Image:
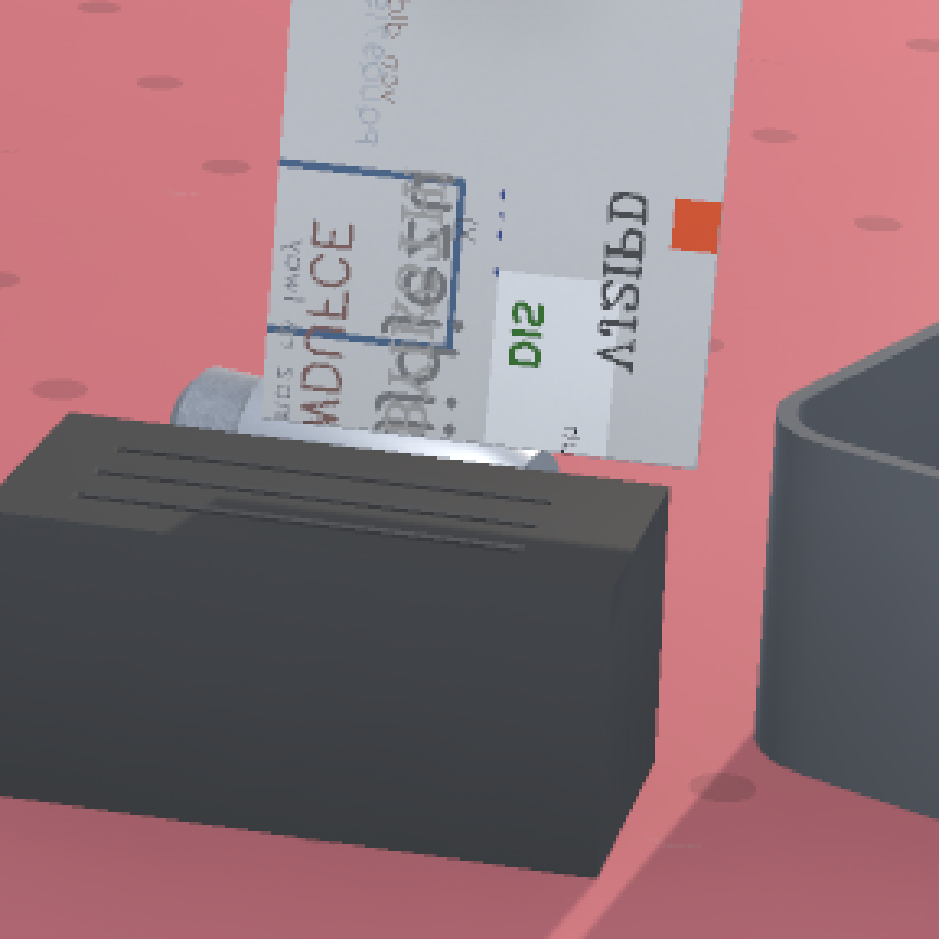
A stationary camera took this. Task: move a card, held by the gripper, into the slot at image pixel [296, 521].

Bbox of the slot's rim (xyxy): [80, 491, 515, 551]
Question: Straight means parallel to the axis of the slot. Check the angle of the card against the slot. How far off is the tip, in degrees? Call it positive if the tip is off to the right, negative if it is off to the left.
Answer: -3°
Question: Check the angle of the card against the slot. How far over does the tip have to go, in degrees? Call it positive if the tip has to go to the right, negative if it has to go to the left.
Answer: +3°
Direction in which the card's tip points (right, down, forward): [-0.09, 0.97, 0.23]
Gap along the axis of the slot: 6 mm
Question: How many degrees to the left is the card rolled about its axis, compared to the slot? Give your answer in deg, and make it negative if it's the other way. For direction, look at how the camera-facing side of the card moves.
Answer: 0
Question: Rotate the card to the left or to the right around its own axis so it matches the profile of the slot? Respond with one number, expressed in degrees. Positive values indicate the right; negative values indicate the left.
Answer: 0
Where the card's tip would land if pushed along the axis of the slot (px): (475, 493)
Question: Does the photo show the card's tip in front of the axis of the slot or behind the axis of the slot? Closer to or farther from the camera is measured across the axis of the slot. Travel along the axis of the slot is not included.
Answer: Behind
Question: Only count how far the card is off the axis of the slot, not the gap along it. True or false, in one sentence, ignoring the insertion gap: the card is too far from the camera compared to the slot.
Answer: True, it is too far from the camera.
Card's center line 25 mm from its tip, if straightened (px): (483, 244)
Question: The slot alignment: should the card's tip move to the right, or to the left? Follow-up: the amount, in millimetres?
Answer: 21 mm left
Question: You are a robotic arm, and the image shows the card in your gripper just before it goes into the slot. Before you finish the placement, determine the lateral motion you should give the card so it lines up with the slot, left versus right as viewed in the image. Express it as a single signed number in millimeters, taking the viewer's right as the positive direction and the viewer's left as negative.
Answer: -21 mm
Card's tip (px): (477, 443)
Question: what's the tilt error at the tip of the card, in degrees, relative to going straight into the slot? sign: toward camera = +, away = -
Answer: +14°
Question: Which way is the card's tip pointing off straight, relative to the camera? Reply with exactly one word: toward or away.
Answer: toward
